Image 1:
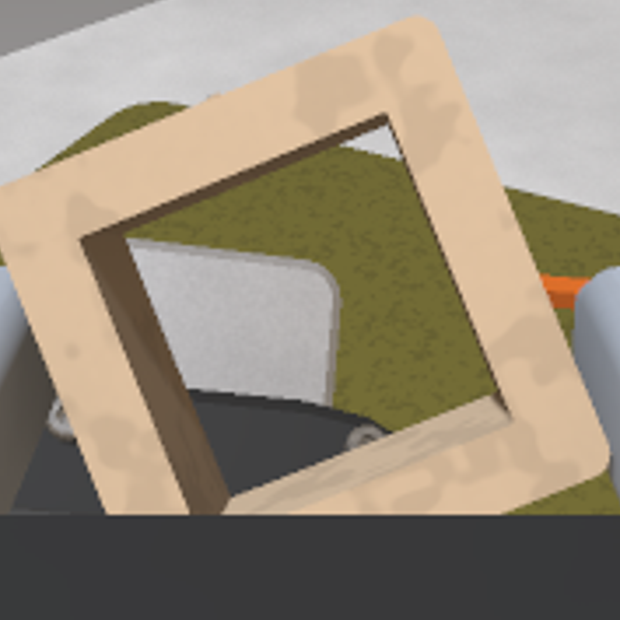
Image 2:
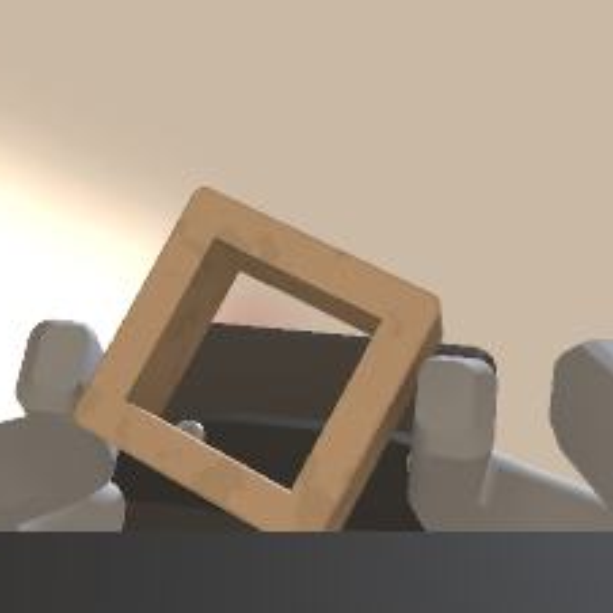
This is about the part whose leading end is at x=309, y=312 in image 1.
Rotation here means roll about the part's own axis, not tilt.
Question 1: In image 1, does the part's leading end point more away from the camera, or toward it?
Away
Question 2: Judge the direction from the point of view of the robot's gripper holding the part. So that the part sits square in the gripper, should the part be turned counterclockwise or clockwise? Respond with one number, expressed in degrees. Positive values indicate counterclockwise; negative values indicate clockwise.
-22
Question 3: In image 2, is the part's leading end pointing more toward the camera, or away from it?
Toward
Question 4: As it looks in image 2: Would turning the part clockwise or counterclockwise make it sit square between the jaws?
Counterclockwise
